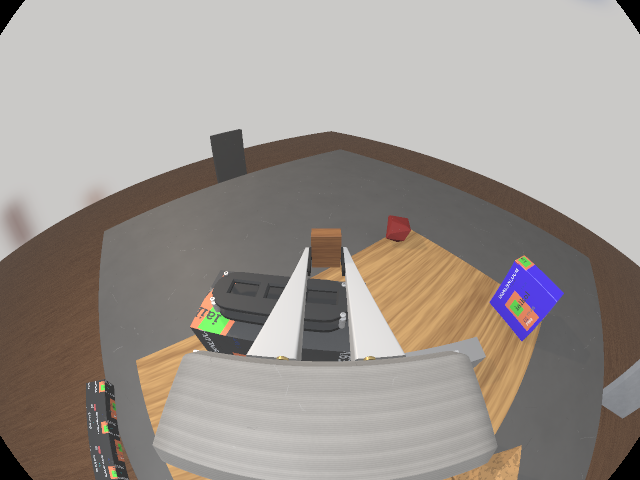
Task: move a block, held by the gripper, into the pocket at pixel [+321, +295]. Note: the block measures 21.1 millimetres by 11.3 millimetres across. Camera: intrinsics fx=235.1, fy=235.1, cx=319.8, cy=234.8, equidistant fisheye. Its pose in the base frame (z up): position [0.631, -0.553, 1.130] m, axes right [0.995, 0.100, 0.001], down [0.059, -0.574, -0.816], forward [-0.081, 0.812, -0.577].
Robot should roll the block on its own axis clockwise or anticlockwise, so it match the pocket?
clockwise
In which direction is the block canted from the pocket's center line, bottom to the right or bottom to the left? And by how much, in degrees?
1° right
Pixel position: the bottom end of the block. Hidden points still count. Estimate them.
(326, 263)
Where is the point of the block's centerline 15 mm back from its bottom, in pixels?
(326, 247)
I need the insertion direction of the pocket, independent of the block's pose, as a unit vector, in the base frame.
[0.00, 0.00, -1.00]
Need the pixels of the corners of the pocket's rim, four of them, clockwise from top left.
(308, 288), (336, 290), (336, 303), (306, 301)
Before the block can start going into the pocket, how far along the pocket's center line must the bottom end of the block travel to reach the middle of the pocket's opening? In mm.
25.4 mm
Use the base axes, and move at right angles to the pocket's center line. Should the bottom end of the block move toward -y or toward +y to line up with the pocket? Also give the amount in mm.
11.6 mm -y
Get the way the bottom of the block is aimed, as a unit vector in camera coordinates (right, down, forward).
[0.02, 0.85, 0.53]
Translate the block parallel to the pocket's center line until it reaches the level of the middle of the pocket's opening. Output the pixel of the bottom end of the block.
(325, 285)
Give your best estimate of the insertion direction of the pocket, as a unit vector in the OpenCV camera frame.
[0.00, 0.82, 0.58]
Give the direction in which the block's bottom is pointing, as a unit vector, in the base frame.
[0.02, -0.05, -1.00]
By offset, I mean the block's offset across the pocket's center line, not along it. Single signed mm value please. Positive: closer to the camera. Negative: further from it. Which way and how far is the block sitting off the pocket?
-11.4
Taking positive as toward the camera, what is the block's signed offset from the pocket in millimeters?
-11.4 mm
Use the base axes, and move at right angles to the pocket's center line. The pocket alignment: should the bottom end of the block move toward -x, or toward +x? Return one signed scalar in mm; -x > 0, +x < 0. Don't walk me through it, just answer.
2.2
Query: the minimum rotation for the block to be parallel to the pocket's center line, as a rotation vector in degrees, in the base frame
[3, 1, 0]
